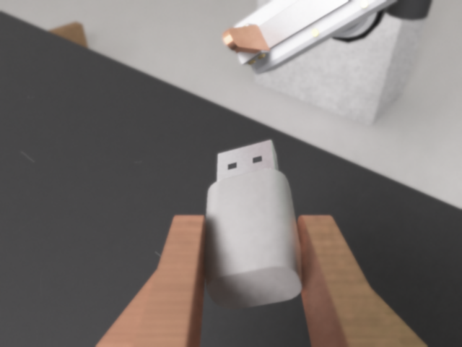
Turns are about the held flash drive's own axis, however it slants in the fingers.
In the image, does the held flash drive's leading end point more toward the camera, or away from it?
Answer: away
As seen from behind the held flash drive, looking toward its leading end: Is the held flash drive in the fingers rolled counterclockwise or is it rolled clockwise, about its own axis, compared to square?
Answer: counterclockwise
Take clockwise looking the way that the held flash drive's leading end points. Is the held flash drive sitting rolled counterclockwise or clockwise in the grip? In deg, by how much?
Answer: counterclockwise, 18 degrees
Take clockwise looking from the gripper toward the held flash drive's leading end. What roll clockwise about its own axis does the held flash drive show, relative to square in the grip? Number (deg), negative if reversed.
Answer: -18
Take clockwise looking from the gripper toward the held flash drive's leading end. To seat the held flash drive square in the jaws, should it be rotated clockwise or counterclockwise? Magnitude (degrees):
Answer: clockwise, 18 degrees
